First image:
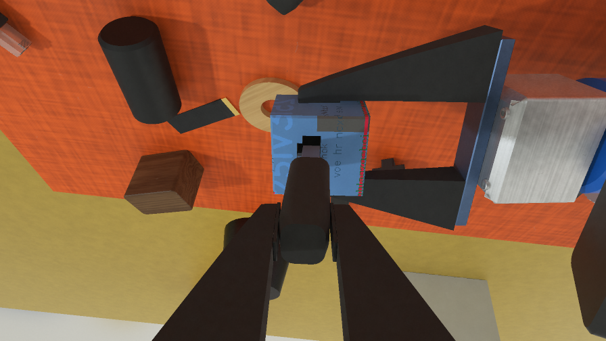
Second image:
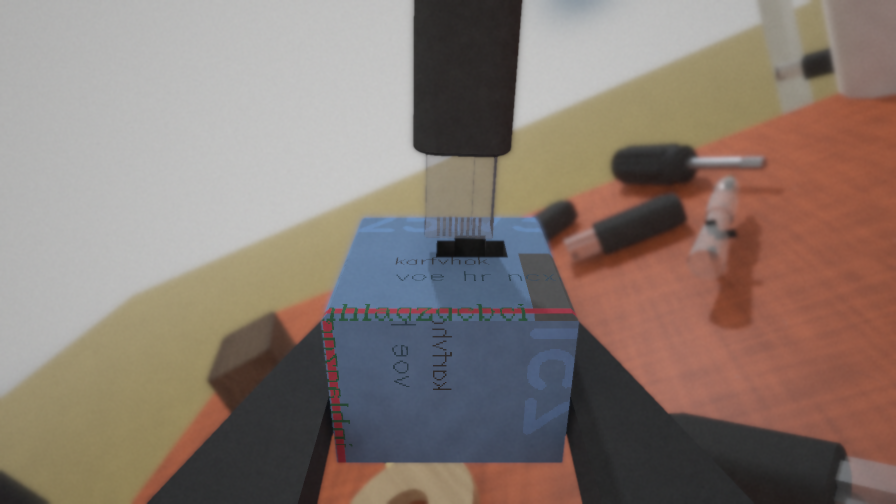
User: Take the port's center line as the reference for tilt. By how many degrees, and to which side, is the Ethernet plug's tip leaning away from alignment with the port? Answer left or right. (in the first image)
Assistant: 2 degrees, right
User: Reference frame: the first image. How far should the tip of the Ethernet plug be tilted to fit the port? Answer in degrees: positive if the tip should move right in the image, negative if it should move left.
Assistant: -2°
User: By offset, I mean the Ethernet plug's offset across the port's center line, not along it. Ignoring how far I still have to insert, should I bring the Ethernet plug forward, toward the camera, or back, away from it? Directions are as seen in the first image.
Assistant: I should bring it forward.
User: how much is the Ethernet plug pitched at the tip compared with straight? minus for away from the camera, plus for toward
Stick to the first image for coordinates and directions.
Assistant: -2°
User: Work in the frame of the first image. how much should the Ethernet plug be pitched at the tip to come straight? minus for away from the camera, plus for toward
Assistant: +2°
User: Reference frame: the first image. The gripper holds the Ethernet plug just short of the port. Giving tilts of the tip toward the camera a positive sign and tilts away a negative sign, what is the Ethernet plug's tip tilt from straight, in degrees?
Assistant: -2°
